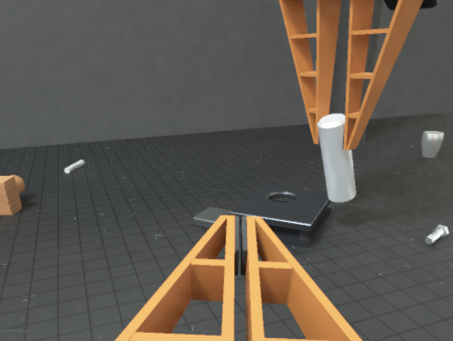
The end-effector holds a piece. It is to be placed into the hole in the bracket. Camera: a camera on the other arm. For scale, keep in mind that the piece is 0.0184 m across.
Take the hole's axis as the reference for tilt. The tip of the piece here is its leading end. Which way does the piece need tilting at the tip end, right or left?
Left
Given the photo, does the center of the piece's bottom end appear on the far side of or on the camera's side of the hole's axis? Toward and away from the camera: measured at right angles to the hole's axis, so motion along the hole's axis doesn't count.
camera's side
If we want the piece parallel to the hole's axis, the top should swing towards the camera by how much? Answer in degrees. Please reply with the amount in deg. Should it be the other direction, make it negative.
-12.6
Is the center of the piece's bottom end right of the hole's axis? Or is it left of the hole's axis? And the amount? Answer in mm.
right, 42 mm
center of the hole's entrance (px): [282, 196]
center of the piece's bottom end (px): [342, 197]
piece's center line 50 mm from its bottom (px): [333, 128]
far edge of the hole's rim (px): [283, 192]
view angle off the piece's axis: 58.8°
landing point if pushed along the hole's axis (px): [341, 206]
